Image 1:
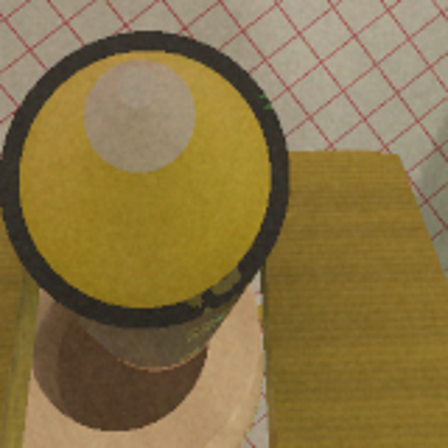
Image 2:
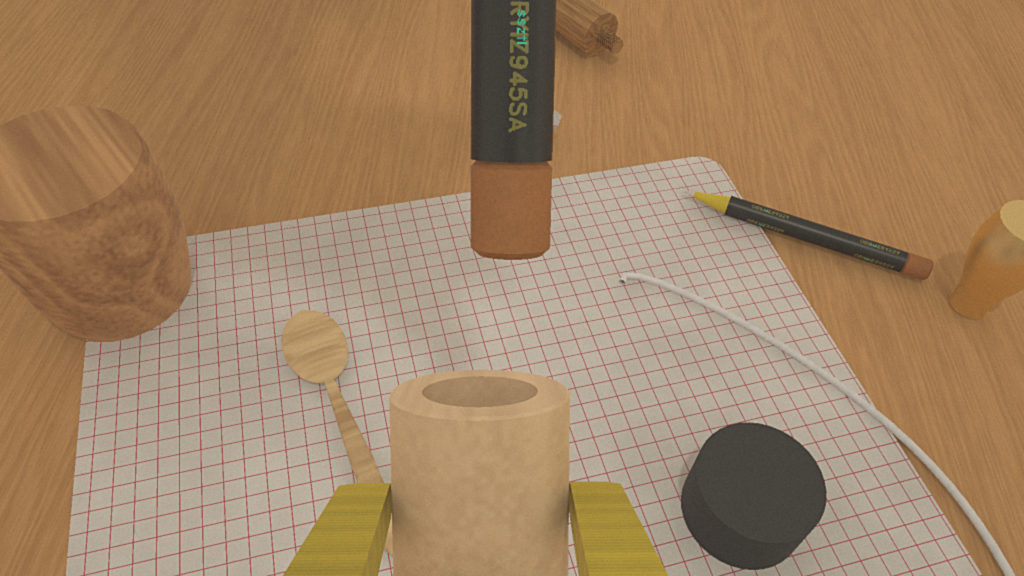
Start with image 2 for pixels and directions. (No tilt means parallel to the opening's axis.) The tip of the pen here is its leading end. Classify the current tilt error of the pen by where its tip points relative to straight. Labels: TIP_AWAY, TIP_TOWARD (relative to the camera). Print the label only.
TIP_AWAY
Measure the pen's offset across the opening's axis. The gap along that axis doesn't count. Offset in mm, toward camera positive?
1.4 mm
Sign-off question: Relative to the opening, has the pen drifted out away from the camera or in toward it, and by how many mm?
In toward the camera, 1.4 mm
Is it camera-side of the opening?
Yes.
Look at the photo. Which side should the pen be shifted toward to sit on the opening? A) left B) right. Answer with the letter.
A
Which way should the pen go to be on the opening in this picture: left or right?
left
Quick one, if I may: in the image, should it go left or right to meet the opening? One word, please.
left
